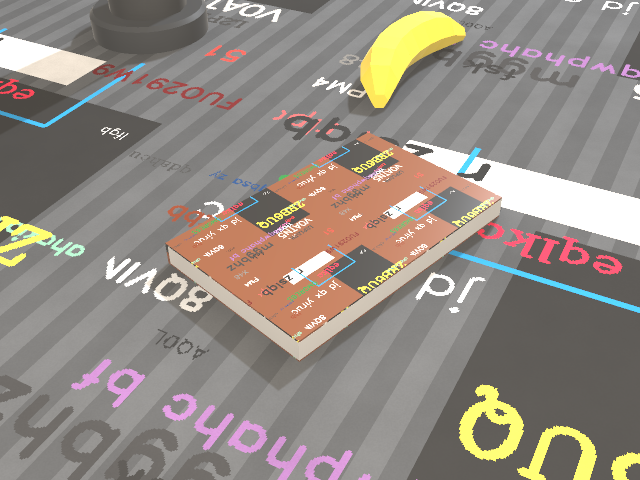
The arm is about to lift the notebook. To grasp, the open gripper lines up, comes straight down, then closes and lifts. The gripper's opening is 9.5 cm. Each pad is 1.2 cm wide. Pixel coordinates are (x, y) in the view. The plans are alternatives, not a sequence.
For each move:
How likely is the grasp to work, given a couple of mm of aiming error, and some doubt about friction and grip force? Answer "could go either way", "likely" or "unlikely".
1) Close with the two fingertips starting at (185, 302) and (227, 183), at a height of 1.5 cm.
unlikely
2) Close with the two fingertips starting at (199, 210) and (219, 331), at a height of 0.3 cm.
unlikely
